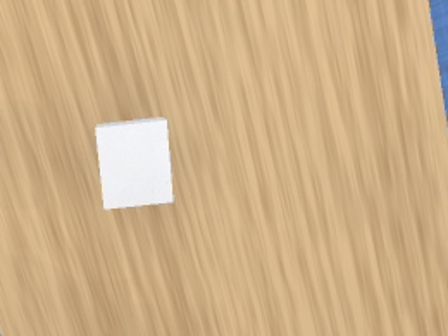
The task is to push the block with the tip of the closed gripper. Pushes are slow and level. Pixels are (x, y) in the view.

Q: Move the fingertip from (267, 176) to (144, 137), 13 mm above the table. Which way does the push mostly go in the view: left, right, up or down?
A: left

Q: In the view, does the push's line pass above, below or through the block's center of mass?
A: Above it

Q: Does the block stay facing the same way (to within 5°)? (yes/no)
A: no
